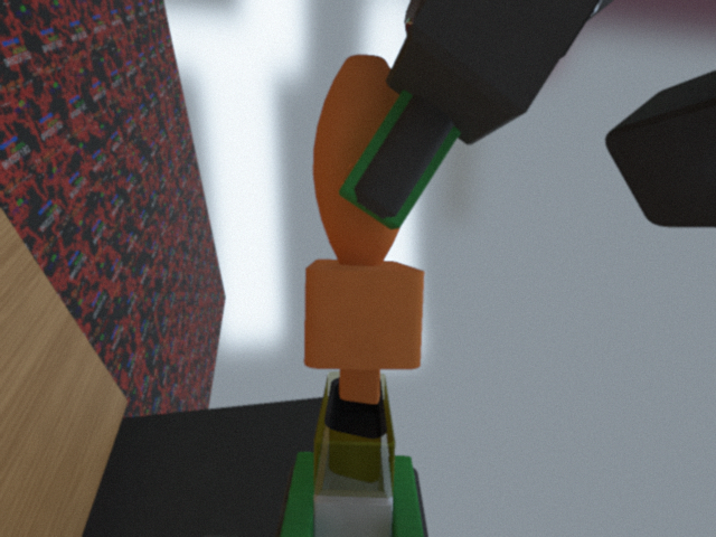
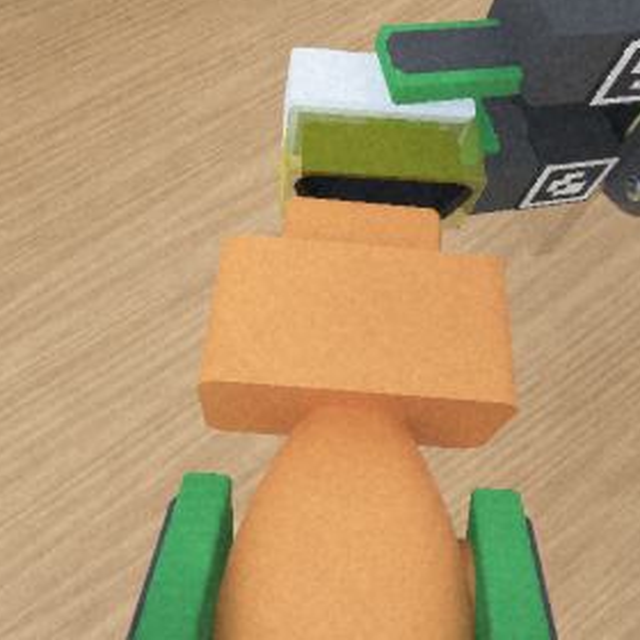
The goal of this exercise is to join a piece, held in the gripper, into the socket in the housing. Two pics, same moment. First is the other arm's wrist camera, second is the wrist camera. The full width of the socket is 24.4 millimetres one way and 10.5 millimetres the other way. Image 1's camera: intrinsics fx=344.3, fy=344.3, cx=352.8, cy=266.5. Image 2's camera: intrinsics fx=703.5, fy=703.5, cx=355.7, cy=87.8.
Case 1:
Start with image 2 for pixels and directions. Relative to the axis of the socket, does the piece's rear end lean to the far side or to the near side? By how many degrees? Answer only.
near side, 0.9°
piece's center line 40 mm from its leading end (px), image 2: (346, 539)
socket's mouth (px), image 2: (380, 201)
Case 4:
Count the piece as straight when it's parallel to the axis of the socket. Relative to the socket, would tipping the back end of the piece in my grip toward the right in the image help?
Yes
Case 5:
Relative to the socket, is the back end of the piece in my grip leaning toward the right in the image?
No
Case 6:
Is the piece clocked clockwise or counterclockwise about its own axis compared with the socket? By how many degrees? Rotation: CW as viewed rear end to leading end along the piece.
counterclockwise, 3.6°
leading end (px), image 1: (356, 382)
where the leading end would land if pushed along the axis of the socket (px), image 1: (356, 393)
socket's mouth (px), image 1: (355, 400)
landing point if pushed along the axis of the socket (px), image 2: (360, 199)
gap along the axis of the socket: 2.7 mm
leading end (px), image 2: (361, 216)
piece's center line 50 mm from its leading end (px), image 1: (362, 162)
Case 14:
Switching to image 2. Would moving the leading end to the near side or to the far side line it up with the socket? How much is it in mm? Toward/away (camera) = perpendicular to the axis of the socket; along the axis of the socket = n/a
far side, 0.7 mm
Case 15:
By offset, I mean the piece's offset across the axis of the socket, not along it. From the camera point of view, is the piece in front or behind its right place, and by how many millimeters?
In front, 0.7 mm
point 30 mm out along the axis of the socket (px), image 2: (393, 417)
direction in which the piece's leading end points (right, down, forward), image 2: [0.05, -0.77, 0.64]
